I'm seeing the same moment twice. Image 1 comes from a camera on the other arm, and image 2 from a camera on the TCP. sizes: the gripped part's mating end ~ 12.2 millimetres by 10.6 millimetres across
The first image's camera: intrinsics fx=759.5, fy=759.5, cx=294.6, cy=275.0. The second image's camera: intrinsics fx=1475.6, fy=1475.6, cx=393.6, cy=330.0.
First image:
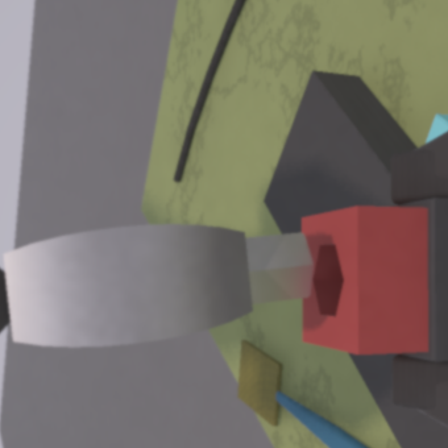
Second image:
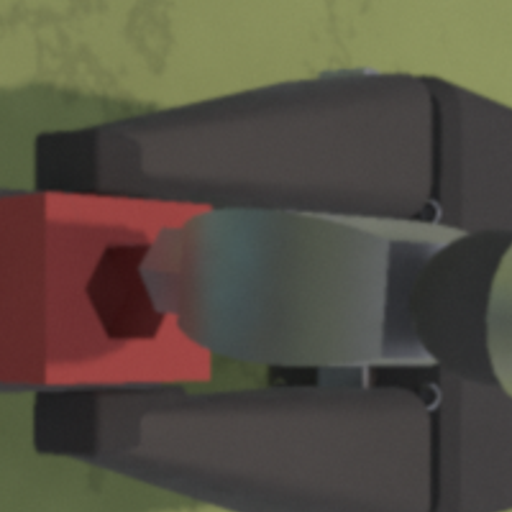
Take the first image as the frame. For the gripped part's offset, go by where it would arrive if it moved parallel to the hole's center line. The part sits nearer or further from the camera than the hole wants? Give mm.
Nearer, 3 mm.
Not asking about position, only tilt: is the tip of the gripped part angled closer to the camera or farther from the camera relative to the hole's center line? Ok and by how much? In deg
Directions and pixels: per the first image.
Closer, 0.2°
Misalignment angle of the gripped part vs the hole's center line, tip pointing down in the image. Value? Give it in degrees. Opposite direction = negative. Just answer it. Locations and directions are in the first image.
-5.7
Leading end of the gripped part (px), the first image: x=301, y=265
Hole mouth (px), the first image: x=327, y=280
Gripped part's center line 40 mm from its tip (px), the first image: x=49, y=292
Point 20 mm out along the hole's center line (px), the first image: x=213, y=281
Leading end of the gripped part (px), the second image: x=176, y=269
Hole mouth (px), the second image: x=131, y=290
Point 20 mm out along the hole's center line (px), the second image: x=230, y=287
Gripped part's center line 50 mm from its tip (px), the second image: x=470, y=304
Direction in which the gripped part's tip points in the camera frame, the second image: [-0.70, -0.10, 0.71]
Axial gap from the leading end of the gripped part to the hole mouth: 6 mm
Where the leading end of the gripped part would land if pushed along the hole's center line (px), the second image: x=149, y=271
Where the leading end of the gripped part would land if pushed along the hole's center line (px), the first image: x=333, y=265
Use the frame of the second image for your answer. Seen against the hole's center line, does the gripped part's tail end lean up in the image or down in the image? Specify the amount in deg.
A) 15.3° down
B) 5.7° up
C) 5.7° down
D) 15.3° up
C
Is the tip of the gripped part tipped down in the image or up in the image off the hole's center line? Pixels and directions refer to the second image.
Up
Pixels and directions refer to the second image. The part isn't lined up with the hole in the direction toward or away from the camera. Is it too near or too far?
Too far
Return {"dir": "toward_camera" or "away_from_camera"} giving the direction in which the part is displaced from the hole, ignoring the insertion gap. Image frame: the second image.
{"dir": "away_from_camera"}
